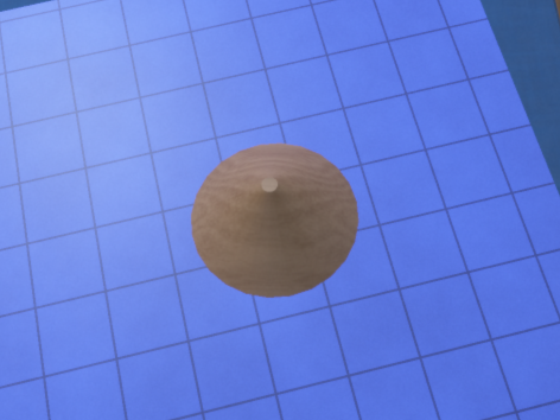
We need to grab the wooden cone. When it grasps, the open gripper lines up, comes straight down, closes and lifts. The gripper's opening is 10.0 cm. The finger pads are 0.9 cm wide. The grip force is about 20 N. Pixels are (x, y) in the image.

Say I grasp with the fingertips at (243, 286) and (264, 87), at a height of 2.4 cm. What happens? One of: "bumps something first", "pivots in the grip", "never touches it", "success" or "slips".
slips
